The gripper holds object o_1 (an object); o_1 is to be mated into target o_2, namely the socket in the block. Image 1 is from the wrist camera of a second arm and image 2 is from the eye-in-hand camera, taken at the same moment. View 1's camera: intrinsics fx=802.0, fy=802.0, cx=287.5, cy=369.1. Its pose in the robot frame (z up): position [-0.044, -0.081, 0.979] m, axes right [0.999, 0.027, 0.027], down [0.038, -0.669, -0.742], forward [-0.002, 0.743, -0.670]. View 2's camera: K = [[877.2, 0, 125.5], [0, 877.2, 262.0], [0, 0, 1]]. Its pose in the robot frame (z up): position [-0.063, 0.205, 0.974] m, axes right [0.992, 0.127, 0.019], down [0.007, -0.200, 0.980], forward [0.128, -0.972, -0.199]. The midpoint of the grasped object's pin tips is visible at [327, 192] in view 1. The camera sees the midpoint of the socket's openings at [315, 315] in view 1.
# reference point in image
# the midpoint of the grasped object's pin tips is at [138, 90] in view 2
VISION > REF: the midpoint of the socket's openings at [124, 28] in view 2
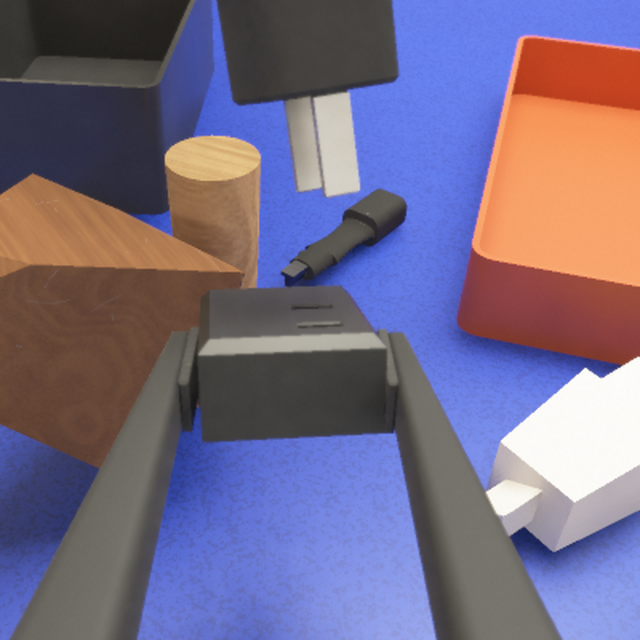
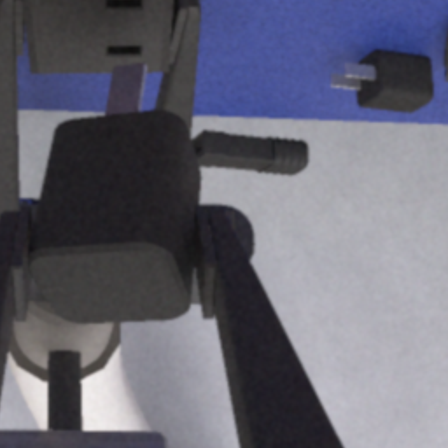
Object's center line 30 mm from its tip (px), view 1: [303, 8]
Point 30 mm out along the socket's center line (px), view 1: [314, 143]
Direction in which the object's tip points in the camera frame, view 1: [0.15, 0.93, 0.33]
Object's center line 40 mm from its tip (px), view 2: [113, 256]
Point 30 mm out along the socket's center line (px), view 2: [126, 132]
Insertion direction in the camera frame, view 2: [-0.02, -0.82, 0.57]
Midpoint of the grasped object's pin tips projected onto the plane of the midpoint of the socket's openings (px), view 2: [136, 17]
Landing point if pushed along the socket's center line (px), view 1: [327, 310]
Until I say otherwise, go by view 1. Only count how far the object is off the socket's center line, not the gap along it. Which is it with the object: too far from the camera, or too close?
Too far from the camera, 3.1 mm.
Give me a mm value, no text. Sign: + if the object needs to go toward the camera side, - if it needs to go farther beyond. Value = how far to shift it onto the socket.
3.1
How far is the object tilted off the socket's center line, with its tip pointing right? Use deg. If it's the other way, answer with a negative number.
+7
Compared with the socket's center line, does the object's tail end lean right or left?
Left
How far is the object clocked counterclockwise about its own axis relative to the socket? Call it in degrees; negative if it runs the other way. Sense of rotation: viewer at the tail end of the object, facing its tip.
+16
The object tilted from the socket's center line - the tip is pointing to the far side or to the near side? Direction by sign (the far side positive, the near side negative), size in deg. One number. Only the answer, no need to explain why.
+1
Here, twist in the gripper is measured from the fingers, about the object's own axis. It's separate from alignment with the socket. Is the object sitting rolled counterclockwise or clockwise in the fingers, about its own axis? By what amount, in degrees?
Counterclockwise, 16 deg
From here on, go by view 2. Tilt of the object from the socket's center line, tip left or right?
Right
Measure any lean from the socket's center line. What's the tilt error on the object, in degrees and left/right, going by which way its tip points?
8° right
